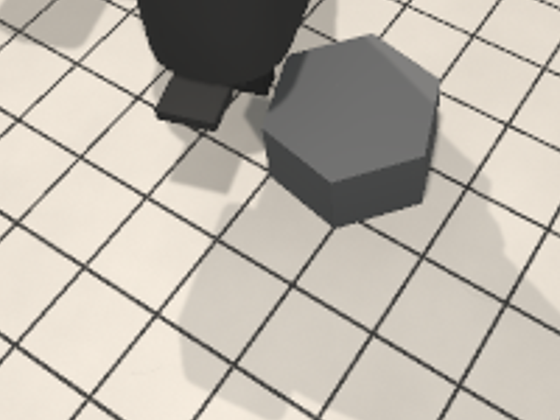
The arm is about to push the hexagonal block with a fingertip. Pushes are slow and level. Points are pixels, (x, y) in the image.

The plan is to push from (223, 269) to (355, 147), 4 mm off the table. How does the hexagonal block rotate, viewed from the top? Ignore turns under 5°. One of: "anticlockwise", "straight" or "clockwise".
straight
